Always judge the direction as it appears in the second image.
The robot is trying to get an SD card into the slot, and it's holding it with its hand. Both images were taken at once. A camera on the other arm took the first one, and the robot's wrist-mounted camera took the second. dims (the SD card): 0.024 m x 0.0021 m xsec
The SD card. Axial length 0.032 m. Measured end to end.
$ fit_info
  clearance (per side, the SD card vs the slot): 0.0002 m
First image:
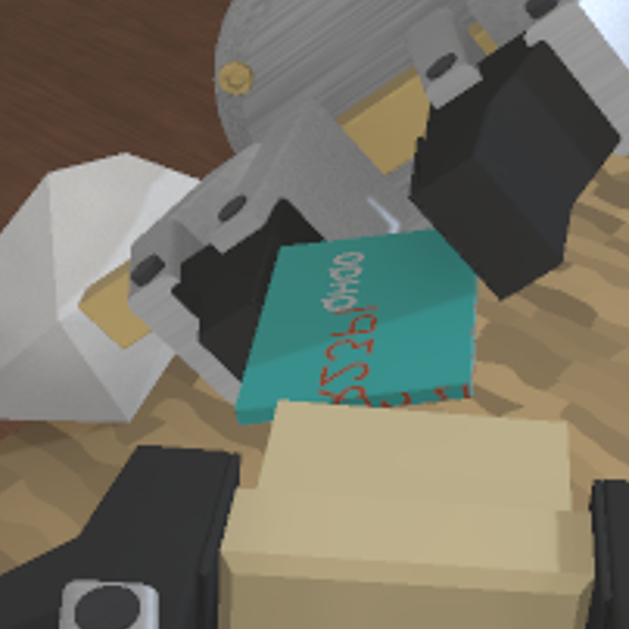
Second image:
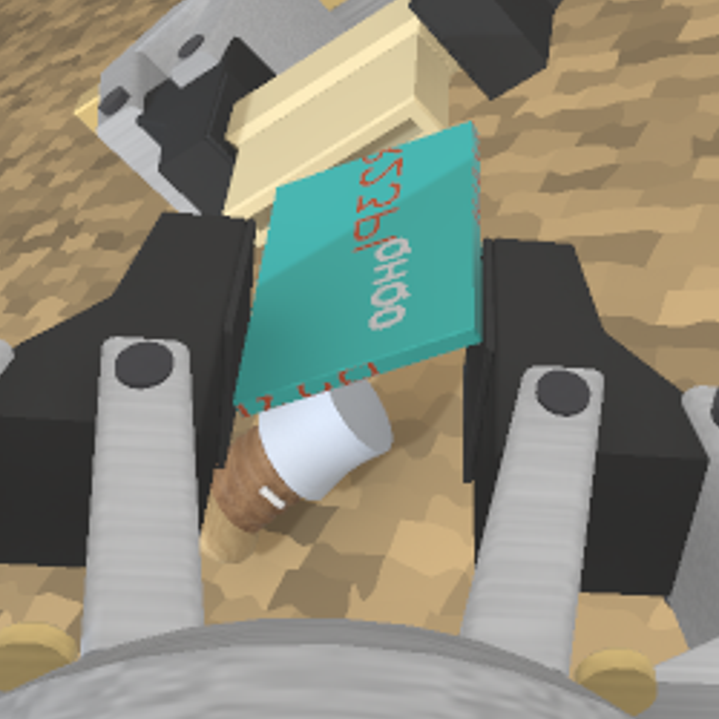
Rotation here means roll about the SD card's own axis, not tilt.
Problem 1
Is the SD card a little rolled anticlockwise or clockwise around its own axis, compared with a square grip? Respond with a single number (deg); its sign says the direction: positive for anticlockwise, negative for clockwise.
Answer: 29
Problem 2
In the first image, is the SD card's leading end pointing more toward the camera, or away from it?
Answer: toward
